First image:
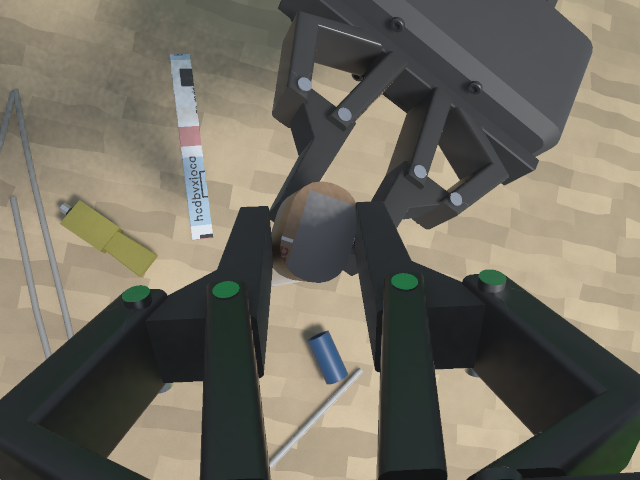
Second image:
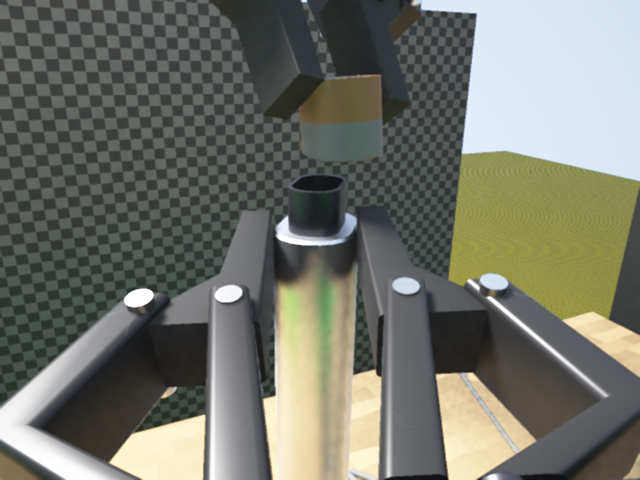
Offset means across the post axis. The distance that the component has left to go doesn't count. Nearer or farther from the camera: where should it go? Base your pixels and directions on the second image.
nearer

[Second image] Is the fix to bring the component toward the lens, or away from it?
Toward the lens, 5 mm.

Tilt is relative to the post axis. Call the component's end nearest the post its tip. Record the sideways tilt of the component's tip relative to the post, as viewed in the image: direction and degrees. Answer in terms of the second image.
Right, 5°

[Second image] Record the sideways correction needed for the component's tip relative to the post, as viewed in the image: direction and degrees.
Left, 5°

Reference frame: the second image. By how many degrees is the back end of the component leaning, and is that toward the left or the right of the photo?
5°, toward the left.

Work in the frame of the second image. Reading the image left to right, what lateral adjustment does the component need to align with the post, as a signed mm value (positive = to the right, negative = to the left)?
-5 mm

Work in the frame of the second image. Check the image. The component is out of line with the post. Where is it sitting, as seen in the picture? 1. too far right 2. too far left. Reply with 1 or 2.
1
